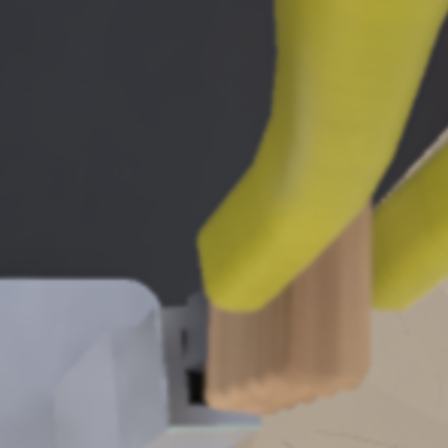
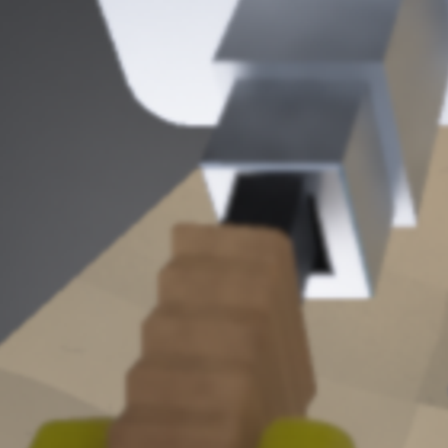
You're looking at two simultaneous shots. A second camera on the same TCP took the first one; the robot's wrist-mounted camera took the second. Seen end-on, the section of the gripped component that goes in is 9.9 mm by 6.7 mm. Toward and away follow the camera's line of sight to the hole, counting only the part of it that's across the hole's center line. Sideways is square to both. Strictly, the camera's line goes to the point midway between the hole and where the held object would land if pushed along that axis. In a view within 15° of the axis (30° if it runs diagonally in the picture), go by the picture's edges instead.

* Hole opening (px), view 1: (209, 367)
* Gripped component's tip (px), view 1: (207, 336)
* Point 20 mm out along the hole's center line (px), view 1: (266, 321)
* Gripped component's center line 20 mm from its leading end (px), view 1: (265, 307)
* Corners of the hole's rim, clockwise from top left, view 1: (180, 329), (230, 329), (238, 404), (188, 405)
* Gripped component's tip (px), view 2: (277, 208)
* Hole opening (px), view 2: (289, 236)
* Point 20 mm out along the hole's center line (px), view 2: (245, 372)
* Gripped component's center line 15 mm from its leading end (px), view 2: (247, 322)
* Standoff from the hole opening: 1 mm
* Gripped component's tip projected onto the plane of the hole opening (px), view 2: (279, 204)
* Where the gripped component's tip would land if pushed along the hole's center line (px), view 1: (205, 338)
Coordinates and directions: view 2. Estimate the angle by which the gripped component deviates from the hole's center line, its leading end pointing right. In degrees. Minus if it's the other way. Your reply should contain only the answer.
-3
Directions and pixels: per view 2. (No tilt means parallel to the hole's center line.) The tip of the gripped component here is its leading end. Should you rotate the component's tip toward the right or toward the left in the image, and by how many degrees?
Toward the right, 3°
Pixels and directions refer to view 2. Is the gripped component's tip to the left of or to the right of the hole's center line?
Left
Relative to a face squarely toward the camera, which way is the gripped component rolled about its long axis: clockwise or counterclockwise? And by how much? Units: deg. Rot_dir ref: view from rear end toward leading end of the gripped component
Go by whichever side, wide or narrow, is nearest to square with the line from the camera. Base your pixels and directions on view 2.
Counterclockwise, 17°
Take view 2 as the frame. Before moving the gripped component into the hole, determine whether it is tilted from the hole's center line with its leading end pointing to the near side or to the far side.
Near side
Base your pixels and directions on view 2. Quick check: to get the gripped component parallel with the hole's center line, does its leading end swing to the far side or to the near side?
Far side
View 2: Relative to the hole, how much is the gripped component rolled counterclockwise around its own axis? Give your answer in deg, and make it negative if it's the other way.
-7
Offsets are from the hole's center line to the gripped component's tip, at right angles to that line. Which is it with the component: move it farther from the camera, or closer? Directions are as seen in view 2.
Move it farther from the camera, 4 mm.
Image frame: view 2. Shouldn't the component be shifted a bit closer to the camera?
No
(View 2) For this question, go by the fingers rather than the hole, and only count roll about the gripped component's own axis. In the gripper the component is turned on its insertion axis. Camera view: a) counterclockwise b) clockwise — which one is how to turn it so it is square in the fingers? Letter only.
a
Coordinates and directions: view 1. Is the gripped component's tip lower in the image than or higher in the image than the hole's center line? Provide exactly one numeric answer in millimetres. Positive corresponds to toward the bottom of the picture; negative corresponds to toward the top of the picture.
-4
